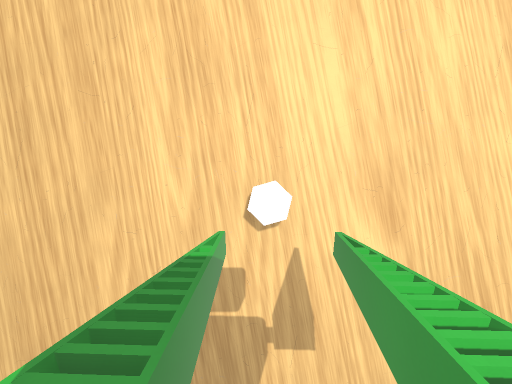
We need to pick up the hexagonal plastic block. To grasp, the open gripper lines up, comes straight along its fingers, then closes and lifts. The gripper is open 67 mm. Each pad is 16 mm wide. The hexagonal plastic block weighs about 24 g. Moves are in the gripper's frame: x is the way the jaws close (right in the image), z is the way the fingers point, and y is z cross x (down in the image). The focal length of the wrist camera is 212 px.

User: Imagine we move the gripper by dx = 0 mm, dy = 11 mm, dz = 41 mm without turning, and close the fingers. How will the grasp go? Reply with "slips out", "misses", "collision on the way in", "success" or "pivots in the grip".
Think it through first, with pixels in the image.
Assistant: Open fingertips: (234, 230) and (316, 231)
Their height above the table: 31 mm
Way in: clear.
Between the pads: nothing. They close 5 mm short of it.
Answer: misses

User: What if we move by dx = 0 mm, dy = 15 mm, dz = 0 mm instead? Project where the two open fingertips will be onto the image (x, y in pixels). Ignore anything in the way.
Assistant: (226, 264) and (331, 265)

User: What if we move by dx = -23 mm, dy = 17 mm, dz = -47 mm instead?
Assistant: (156, 329) and (311, 334)

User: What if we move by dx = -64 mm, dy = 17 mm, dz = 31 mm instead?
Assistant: (153, 242) and (237, 243)

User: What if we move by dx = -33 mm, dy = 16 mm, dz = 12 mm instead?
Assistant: (183, 254) and (278, 255)
